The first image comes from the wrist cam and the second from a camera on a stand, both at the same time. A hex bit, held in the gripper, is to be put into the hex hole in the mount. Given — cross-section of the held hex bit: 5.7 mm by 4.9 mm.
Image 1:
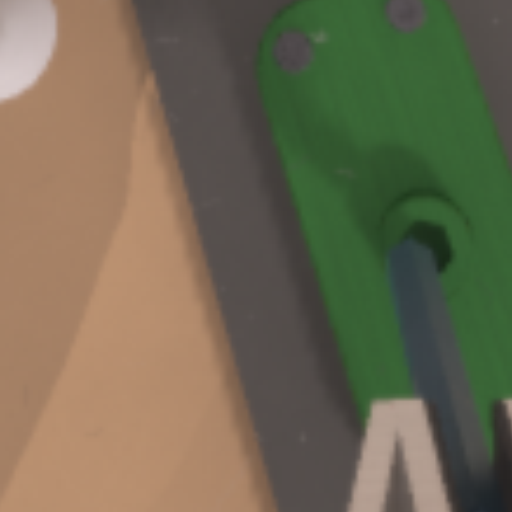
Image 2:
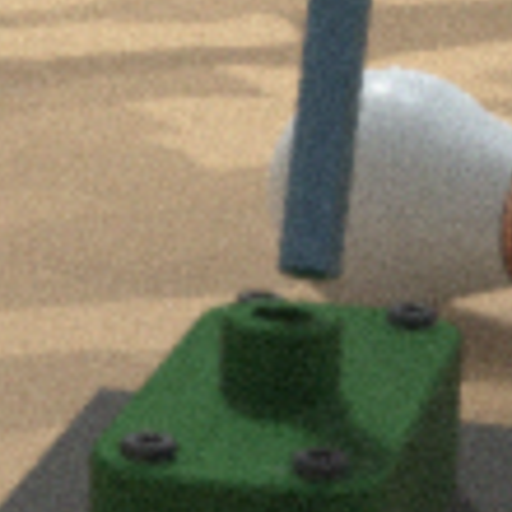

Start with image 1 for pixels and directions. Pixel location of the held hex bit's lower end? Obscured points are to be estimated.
(409, 262)
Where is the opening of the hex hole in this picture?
(426, 248)
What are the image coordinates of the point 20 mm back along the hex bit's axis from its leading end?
(438, 376)
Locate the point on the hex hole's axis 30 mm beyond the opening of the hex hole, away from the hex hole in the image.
(428, 288)
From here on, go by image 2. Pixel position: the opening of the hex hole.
(282, 314)
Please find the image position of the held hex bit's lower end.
(308, 276)
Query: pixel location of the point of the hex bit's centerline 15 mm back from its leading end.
(327, 110)
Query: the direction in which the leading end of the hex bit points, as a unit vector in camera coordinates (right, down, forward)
[-0.12, 0.98, -0.17]
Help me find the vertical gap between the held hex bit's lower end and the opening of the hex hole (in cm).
0.36
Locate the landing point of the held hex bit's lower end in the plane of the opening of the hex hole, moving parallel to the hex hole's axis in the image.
(306, 316)
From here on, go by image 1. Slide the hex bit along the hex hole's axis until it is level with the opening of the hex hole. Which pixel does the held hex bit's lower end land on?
(409, 257)
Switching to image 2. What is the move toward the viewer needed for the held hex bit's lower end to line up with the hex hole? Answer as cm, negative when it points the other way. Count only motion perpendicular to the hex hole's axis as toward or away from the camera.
-0.01
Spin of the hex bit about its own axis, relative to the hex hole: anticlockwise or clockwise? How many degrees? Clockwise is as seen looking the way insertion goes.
19° clockwise
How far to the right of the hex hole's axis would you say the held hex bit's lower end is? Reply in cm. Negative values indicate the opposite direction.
0.21
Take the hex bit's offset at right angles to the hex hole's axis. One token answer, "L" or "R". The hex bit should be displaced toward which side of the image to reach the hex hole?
L
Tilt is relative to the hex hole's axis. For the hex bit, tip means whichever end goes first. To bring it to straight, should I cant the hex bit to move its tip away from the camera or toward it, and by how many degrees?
Tip away from the camera, 23°
